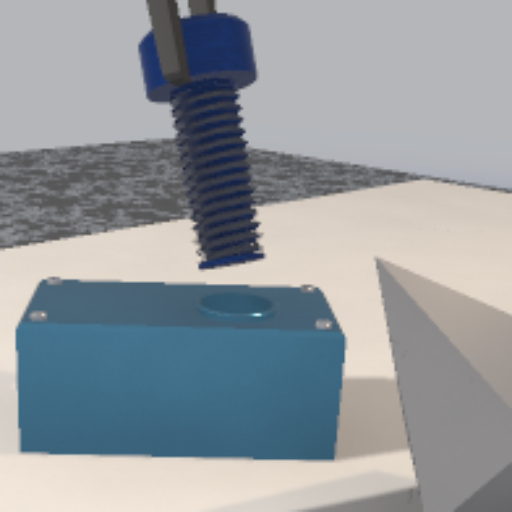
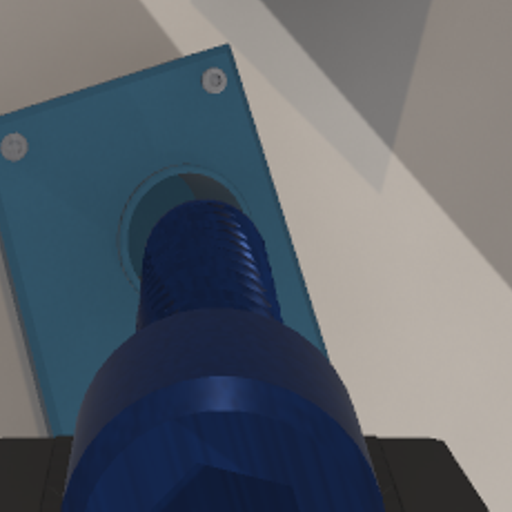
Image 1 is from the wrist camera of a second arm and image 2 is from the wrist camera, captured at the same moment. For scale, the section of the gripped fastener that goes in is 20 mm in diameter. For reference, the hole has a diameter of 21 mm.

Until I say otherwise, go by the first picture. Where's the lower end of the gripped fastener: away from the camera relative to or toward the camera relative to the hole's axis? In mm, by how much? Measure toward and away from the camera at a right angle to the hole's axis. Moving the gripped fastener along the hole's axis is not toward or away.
away, 0.5 mm
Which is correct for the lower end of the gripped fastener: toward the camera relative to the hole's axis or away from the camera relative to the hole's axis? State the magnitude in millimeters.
away, 0.5 mm
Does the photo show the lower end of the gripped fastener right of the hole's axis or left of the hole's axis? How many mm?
left, 1.8 mm
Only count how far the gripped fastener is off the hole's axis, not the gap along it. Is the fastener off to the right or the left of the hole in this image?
The left
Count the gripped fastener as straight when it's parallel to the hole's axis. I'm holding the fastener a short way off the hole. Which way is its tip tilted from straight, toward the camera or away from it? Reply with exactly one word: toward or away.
toward
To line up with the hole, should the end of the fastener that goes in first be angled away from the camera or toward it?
away
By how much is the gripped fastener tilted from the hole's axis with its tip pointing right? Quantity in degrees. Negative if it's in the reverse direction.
13
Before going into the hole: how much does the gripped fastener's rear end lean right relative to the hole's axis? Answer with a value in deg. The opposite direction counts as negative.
-13
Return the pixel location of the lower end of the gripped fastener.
x=232, y=264
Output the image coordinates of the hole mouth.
x=236, y=303
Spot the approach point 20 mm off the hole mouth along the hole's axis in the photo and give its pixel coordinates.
x=240, y=232
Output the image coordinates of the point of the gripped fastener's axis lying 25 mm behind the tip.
x=217, y=174
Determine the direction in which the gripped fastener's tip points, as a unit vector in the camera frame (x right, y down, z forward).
[0.17, 0.98, 0.09]
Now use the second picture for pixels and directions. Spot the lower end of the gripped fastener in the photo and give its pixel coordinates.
x=204, y=258
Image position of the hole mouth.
x=188, y=238
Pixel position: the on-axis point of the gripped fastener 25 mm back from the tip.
x=209, y=339
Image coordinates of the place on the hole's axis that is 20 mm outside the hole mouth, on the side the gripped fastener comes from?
x=220, y=252
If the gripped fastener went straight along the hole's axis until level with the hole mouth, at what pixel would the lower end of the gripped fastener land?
x=188, y=249
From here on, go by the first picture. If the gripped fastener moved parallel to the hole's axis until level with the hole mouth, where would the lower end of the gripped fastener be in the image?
x=230, y=302
